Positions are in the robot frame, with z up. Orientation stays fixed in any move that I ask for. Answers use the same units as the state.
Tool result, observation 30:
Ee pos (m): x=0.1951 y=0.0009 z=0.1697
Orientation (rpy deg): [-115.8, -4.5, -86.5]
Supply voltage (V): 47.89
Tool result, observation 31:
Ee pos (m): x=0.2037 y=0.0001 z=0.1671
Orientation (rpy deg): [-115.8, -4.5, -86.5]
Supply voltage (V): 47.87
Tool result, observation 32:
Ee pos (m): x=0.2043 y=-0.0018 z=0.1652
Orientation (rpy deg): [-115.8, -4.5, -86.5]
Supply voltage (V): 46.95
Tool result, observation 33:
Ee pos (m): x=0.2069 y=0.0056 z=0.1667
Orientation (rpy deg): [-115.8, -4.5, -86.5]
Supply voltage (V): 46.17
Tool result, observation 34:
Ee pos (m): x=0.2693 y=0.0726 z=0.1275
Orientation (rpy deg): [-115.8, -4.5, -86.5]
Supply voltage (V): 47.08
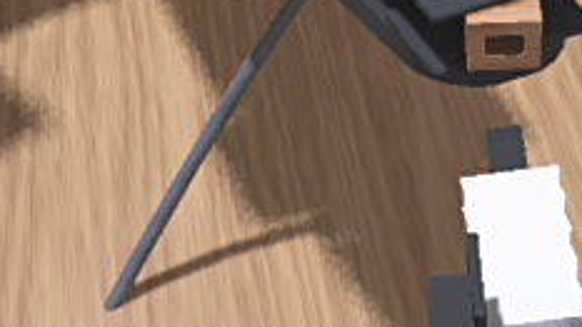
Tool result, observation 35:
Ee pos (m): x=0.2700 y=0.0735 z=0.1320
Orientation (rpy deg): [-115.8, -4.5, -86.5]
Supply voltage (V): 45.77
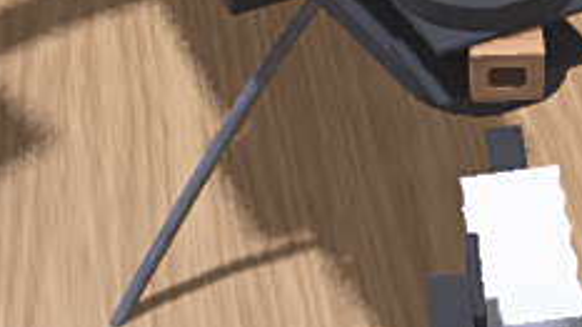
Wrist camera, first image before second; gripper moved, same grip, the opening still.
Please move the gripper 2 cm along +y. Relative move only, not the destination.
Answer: x=0.0000 y=0.0200 z=0.0000
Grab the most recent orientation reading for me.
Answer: [-115.8, -4.5, -86.5]
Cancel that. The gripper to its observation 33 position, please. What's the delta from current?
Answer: x=-0.0631 y=-0.0679 z=0.0347
